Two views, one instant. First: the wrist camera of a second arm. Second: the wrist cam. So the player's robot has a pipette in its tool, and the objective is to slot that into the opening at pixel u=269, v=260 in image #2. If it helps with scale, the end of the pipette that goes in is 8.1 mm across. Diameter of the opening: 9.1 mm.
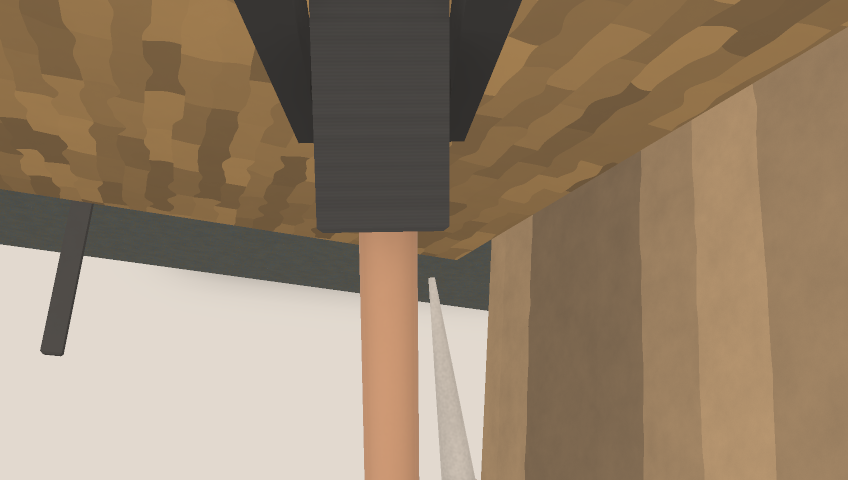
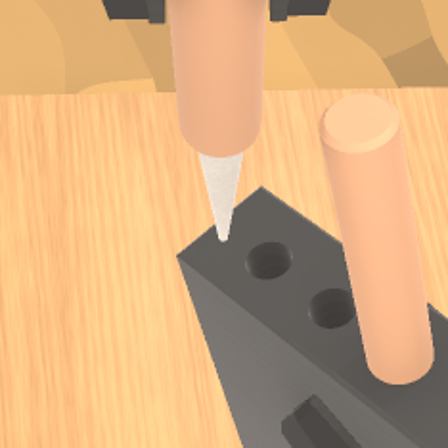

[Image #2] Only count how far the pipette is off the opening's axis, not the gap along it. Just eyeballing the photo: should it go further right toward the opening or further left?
It should go further right.
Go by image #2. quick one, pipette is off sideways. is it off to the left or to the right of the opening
to the left
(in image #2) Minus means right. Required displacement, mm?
-6.8 mm
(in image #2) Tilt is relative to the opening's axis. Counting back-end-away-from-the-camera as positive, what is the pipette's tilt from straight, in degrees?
-22 degrees
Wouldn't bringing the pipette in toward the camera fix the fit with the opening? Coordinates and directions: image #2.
No
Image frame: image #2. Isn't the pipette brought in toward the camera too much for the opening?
Yes
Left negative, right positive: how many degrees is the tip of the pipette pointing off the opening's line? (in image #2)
-6°
